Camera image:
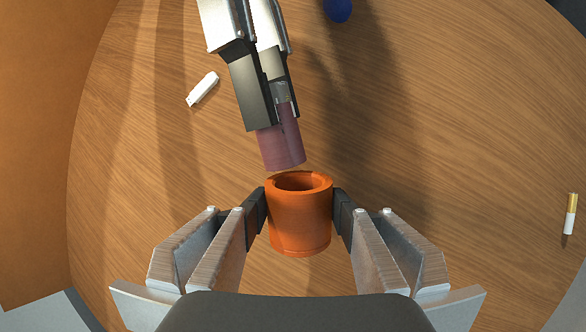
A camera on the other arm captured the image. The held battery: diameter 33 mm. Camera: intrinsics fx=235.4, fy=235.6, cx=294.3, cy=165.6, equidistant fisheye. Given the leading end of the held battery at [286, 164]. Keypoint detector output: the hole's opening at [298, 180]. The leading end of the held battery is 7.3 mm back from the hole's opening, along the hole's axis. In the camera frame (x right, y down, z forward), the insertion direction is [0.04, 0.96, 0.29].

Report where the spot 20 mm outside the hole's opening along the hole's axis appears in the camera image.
[297, 153]

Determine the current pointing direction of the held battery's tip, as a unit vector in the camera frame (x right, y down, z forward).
[0.24, 0.95, 0.22]

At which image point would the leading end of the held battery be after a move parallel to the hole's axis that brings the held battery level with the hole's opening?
[286, 173]

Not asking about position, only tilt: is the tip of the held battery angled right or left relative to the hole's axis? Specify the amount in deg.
Right, 12 deg

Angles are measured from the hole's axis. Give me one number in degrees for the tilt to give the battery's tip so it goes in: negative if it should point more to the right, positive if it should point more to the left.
+12°

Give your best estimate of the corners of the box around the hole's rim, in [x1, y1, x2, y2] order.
[274, 173, 322, 190]

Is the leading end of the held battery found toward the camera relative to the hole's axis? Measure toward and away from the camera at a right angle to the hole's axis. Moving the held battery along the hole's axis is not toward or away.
No

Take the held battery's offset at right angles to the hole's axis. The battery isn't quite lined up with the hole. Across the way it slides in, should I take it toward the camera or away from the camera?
toward

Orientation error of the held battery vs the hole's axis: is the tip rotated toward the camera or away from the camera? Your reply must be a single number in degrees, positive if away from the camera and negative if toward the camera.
-4

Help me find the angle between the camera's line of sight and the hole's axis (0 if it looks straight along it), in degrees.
70 deg

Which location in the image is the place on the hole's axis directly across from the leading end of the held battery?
[298, 171]

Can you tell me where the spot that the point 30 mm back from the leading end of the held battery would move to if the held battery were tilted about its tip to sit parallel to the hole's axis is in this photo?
[284, 125]
